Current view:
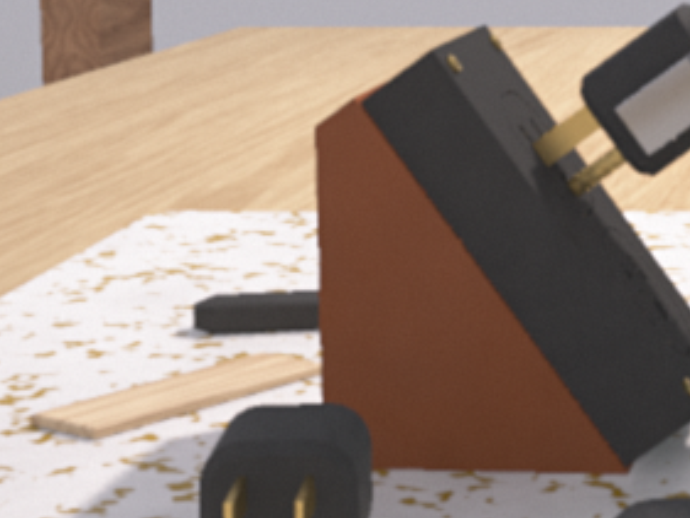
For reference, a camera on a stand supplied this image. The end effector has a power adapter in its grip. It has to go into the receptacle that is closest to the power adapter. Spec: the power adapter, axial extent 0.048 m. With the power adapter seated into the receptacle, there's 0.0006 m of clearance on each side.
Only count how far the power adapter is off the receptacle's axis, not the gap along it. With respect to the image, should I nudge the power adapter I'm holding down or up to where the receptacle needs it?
up
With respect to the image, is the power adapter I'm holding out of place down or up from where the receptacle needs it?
down
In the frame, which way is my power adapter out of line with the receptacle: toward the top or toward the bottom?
bottom
